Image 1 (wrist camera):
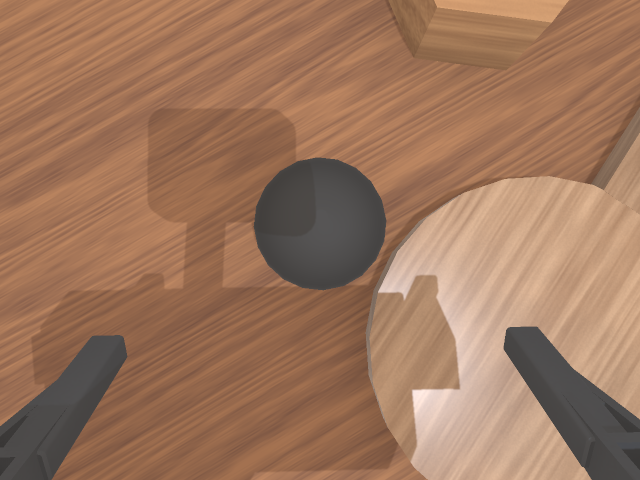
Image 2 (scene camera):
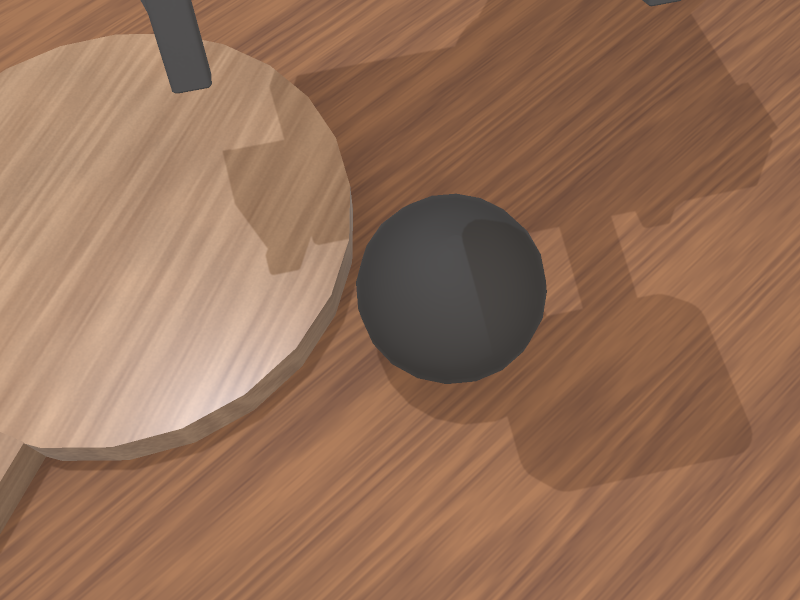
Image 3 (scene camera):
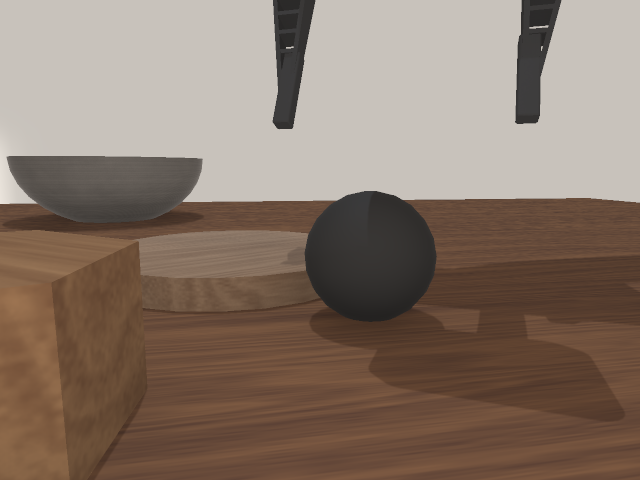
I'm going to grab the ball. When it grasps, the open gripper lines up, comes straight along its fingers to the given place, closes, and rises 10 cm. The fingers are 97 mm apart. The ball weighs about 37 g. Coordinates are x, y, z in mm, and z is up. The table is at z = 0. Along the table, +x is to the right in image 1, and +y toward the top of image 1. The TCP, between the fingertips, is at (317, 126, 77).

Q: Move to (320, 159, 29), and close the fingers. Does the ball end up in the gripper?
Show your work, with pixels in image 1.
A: Open fingertips: (190, 233) and (456, 228)
Their height above the table: 29 mm
Way in: clear.
The fingers overlap it by 19 mm from their tips.
Width at the pads: 47 mm
Once gripped, the pads press on it about 15° from head-on.
Weight: about 37 g
Center of mass: (320, 223)
The pads can hold that.
Answer: Yes
